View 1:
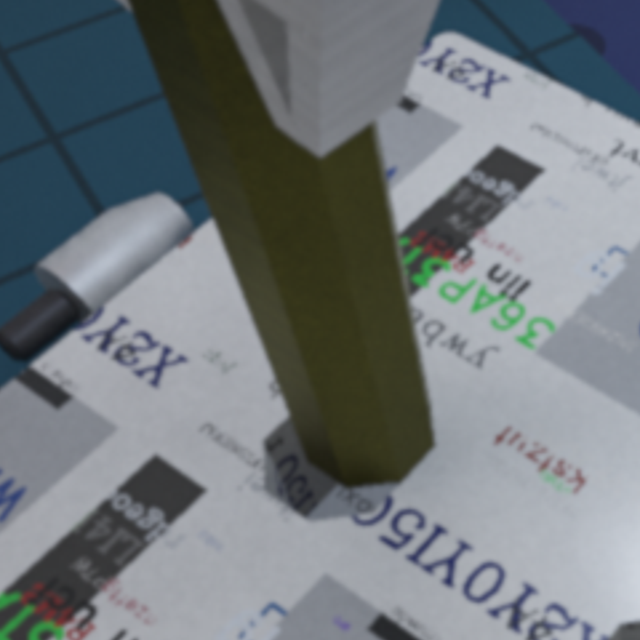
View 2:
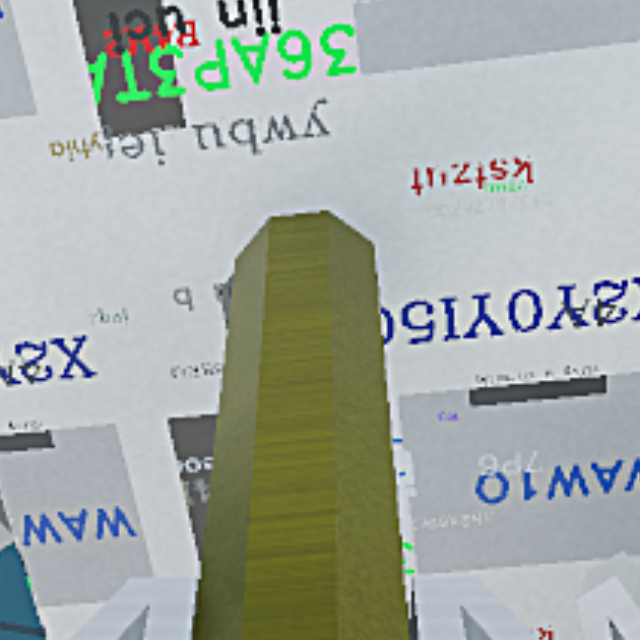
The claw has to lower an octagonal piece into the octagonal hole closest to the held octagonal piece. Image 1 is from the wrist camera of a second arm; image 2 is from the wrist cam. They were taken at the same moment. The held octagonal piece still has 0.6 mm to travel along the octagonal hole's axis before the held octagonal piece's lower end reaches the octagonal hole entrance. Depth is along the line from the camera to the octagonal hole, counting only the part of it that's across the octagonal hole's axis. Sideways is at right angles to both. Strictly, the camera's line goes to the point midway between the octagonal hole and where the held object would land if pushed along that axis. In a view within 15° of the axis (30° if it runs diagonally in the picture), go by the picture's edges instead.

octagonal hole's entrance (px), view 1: [337, 455]
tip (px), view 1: [370, 432]
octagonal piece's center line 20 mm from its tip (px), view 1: [332, 299]
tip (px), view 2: [307, 276]
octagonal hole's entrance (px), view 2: [301, 310]
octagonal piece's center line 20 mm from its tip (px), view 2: [306, 394]
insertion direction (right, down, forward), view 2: [0.03, -0.53, 0.85]
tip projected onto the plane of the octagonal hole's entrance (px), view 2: [308, 273]
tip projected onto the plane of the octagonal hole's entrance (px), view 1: [371, 435]
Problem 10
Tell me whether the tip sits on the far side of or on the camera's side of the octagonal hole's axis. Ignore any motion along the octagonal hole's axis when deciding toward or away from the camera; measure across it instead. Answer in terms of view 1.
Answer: far side
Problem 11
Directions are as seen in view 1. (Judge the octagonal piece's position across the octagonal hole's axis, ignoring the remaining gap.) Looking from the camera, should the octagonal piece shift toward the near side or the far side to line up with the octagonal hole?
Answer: Near side
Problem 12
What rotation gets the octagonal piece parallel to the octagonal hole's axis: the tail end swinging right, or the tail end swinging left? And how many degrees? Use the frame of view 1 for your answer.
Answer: 1° left
